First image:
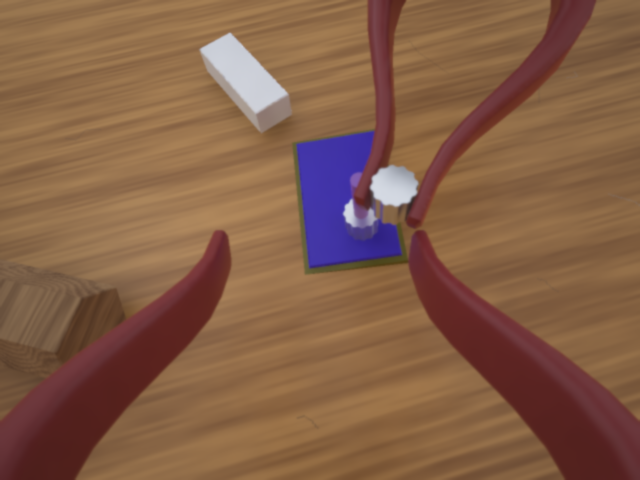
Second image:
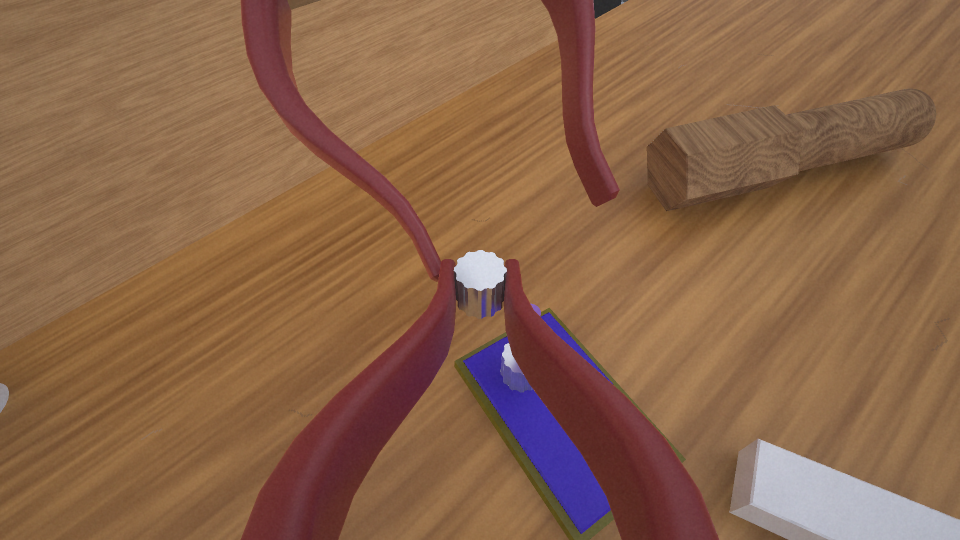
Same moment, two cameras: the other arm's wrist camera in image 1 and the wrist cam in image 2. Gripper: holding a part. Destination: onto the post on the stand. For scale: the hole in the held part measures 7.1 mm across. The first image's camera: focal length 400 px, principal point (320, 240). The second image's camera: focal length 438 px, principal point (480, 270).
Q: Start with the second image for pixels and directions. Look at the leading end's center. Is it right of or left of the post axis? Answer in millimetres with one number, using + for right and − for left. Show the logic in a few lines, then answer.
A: Leading end at (480, 298), post at (530, 312)
Gap along the axis ≈ 0.1 mm
Pushed straight on, it lands at (480, 298)
Its miss has a component of 51.0 px left
Scale that way ≈ 3.1 px/mm
Offset = 51.0 / 3.1 = 16.5 mm
So: -16.5
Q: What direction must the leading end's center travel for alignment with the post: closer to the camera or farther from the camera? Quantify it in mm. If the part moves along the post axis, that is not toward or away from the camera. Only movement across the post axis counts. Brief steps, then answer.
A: The second image: leading end at (480, 298), post at (530, 312)
The first image: leading end at (392, 205), post at (358, 179)
Let g be the gap along the axis, d the offset away from the second image's camera, and s the offset to the right in the second image
s ≈ -16.4 mm
In the second image it looks 1.7 mm out along the axis: 0.57 g + 0.82 d + 0.08 s = 1.7
In the first image it looks -10.3 mm out along the axis: 0.52 g - 0.72 d + 0.47 s = -10.3
Solving: g = 0.1 mm, d = 3.6 mm
So: 3.6 mm closer
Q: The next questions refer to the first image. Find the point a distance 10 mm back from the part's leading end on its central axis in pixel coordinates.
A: (393, 192)
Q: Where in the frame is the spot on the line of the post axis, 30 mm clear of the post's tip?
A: (355, 131)
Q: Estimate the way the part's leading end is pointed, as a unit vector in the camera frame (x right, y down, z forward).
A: [0.12, 0.38, 0.92]
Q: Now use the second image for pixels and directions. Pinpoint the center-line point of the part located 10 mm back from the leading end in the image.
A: (480, 279)
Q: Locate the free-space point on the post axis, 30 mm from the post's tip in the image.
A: (540, 248)
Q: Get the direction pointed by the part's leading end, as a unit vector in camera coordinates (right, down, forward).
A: [0.00, 0.64, 0.77]
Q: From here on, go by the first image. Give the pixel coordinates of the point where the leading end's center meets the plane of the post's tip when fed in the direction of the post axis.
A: (392, 205)
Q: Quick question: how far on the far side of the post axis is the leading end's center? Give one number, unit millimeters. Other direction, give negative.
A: -11.2
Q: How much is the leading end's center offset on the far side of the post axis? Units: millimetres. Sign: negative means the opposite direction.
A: -11.2
